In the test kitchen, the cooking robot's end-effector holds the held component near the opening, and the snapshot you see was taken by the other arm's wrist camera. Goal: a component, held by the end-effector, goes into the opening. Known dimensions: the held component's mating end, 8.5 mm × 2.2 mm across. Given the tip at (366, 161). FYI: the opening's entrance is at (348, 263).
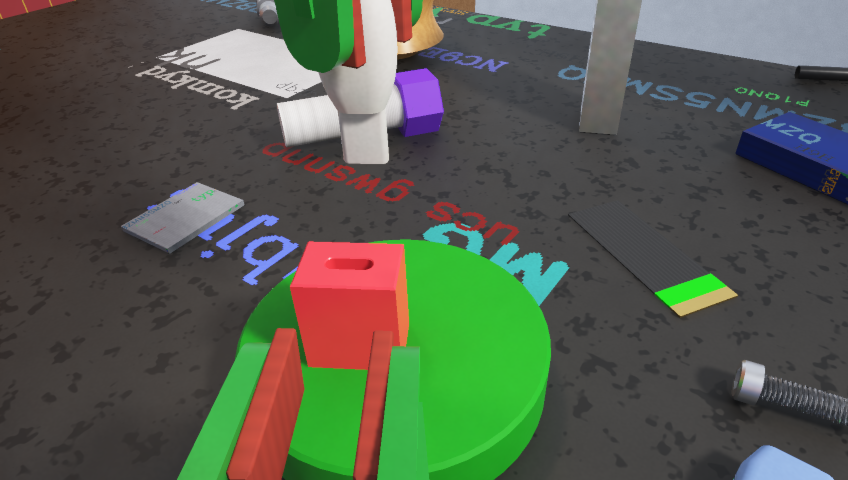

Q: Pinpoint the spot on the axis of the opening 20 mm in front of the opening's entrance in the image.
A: (336, 176)
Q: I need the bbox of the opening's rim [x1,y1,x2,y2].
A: [324, 257, 373, 269]
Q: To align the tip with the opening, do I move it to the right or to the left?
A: left
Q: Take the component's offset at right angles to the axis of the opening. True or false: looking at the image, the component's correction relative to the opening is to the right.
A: False
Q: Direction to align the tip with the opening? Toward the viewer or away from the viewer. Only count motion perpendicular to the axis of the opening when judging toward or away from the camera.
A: toward
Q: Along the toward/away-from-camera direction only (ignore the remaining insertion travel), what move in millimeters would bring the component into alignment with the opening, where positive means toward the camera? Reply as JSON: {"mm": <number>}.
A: {"mm": 4.6}
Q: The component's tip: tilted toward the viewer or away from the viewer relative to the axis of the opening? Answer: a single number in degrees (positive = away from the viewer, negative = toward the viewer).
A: 0
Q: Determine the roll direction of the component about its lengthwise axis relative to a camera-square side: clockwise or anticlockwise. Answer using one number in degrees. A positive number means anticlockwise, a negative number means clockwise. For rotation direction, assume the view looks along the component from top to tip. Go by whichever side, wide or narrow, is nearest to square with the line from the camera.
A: -12
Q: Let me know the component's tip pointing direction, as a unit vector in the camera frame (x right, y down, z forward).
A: [0.03, 0.80, 0.60]
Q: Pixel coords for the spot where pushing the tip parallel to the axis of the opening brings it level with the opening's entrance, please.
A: (375, 245)
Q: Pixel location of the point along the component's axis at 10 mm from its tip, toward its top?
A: (361, 110)
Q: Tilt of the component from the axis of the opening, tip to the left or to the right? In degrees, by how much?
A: 0°
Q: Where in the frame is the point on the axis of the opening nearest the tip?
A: (336, 176)
